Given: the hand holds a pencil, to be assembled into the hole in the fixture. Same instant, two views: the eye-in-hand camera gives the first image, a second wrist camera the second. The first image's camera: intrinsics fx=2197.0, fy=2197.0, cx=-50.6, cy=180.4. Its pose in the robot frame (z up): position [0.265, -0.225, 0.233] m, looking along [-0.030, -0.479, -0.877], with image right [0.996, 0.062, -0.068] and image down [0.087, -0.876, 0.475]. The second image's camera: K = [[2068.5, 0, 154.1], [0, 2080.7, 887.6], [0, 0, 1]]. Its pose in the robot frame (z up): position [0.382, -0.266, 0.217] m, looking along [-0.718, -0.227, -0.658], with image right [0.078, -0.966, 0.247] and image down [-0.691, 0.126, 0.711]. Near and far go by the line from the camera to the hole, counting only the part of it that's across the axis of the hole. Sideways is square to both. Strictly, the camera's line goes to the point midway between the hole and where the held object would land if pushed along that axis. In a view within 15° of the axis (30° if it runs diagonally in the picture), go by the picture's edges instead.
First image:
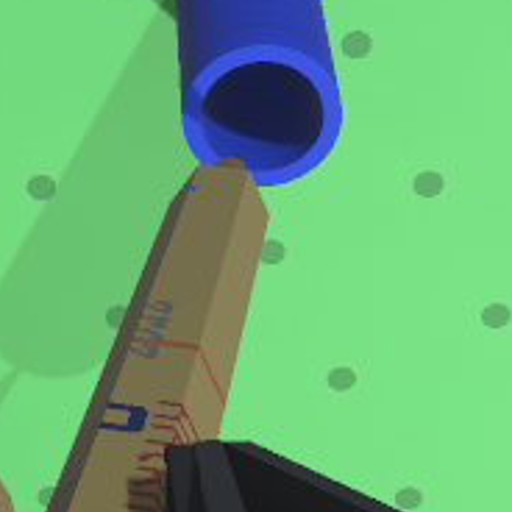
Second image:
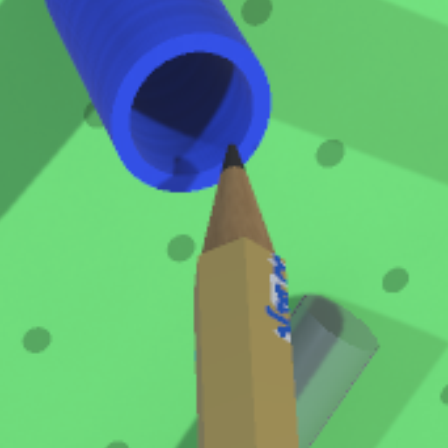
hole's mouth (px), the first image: x=261, y=117
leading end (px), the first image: x=235, y=158
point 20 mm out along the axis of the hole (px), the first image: x=273, y=213
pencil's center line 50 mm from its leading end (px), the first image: x=188, y=307
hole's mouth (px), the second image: x=191, y=114
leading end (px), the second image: x=232, y=147
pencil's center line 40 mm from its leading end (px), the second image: x=246, y=429
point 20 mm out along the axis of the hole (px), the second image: x=248, y=217
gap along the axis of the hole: 2 mm
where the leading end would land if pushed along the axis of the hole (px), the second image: x=225, y=136
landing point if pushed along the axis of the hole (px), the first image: x=234, y=147
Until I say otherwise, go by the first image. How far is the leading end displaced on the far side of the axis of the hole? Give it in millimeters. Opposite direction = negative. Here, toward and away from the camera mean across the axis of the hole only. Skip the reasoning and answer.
3
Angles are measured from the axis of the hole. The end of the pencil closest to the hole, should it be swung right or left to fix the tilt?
It should be swung left.
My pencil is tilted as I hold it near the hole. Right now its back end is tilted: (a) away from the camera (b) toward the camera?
b
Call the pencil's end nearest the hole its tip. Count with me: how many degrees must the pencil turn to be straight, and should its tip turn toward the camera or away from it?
14.6 degrees, toward the camera.
